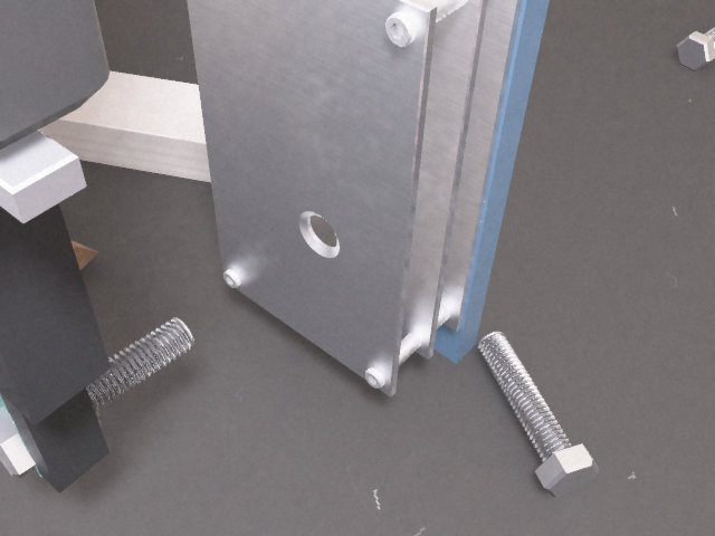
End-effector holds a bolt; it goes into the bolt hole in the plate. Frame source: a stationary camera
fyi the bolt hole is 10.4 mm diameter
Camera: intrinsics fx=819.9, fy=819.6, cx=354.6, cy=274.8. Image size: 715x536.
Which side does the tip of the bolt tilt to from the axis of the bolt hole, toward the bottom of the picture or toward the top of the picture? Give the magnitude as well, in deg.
Down, 5°

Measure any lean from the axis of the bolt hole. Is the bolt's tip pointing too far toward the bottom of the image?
Yes

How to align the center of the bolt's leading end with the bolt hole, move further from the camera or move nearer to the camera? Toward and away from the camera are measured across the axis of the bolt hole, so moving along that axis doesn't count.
Nearer

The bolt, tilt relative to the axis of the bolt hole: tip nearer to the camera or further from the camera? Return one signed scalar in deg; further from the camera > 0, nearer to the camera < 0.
-4

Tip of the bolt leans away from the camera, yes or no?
No
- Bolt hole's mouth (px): [318, 234]
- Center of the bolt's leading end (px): [184, 332]
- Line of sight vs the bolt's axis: 73°
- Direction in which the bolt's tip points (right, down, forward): [0.72, -0.49, 0.48]
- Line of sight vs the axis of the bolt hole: 58°

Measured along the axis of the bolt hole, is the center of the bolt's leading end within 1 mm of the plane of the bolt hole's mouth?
No
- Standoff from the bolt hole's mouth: 35.2 mm
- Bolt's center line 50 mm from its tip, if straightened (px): [23, 456]
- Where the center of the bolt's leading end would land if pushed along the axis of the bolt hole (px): [276, 261]
